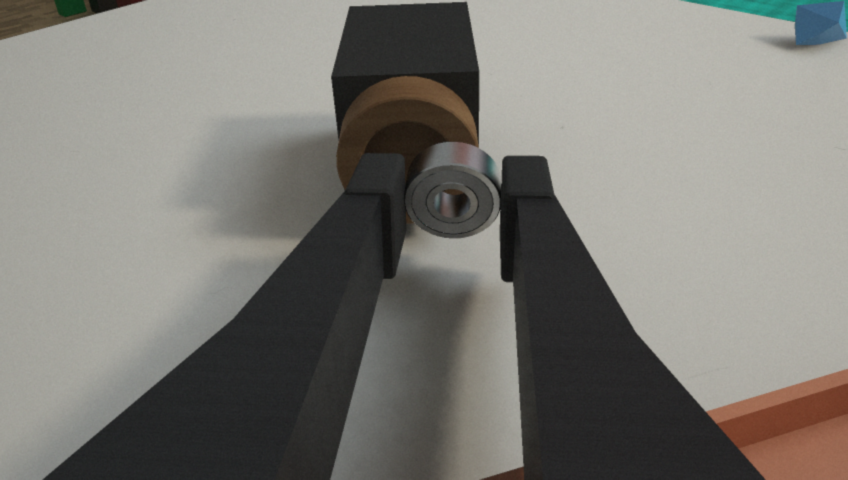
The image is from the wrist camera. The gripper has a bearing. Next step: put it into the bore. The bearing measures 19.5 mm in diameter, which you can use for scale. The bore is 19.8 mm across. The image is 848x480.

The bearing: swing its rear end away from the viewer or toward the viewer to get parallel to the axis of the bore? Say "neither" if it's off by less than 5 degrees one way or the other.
Toward
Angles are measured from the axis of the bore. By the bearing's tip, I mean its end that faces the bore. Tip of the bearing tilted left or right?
Right
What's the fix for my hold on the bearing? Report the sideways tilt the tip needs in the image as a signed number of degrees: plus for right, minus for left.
-4.8°
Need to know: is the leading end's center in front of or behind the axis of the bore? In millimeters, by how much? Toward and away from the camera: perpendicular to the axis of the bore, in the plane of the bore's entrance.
In front, 0.5 mm
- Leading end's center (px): (453, 180)
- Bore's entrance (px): (408, 164)
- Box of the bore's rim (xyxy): [362, 123, 453, 202]
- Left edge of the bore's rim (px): (362, 165)
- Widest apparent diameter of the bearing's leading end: 94 px
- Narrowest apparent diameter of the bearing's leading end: 74 px
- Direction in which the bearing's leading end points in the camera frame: [0.07, -0.67, 0.74]
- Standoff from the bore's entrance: 8.4 mm
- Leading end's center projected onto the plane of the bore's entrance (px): (452, 161)
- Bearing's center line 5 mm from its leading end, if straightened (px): (454, 193)
